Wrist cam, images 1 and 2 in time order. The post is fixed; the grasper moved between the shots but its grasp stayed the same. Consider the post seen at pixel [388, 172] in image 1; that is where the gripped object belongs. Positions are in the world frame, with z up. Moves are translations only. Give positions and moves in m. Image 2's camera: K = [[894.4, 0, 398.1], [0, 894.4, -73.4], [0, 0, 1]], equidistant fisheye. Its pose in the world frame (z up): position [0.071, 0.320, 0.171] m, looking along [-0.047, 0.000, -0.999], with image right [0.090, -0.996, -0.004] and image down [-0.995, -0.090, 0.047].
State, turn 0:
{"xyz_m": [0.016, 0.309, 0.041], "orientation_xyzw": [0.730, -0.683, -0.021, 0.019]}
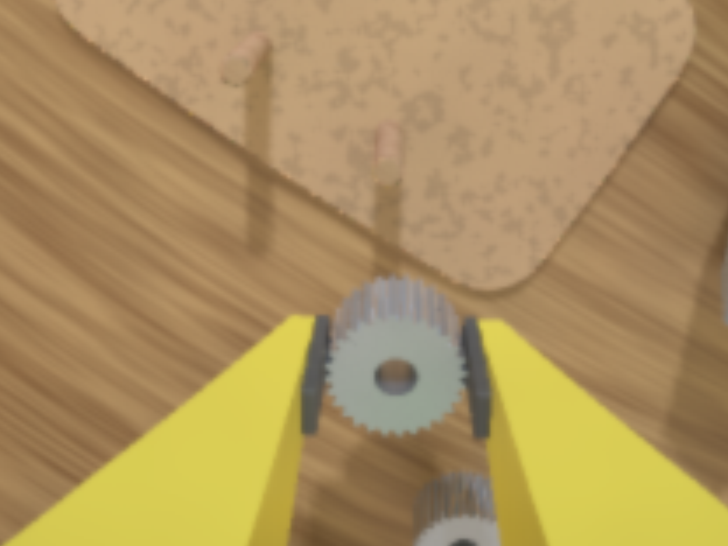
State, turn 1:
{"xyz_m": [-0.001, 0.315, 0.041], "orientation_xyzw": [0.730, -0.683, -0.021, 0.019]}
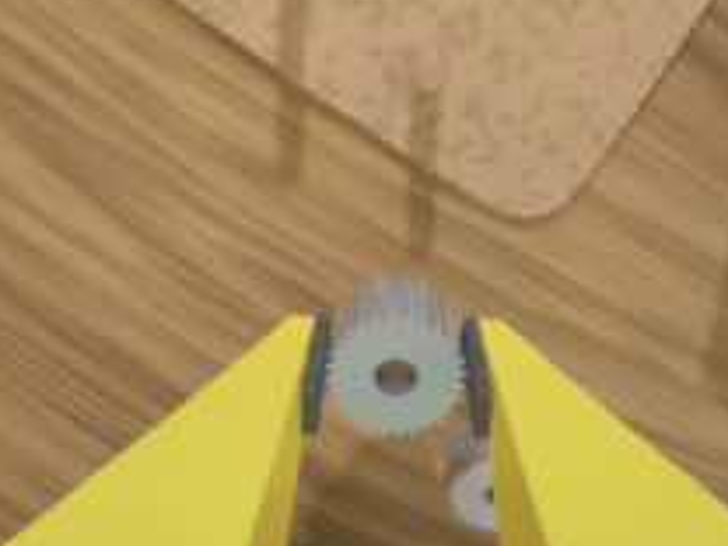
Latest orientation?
[0.730, -0.683, -0.021, 0.019]

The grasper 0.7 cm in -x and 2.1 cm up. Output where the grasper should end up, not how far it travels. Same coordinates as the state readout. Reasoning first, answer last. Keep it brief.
Now at [-0.001, 0.315, 0.041]
Move by [-0.007, 0.000, 0.021]
x: -0.001 - 0.007 = -0.008
y: 0.315 + 0.000 = 0.315
z: 0.041 + 0.021 = 0.062
Final answer: [-0.008, 0.315, 0.062]

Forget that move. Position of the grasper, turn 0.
[0.016, 0.309, 0.041]
